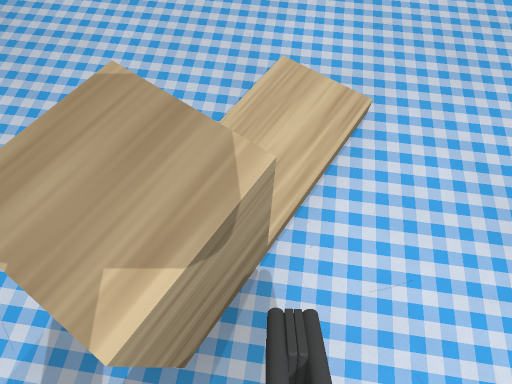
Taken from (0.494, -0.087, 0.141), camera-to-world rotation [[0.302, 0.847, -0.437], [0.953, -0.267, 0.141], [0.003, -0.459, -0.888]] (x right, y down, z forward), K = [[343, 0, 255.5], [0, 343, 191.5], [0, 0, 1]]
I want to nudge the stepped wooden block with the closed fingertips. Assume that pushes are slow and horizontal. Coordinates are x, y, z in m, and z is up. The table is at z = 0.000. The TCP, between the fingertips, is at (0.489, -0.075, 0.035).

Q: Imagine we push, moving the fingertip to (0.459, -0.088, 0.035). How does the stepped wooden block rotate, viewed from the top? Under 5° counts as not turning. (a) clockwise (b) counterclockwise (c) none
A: c

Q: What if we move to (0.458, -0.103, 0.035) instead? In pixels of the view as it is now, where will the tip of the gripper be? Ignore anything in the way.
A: (170, 262)
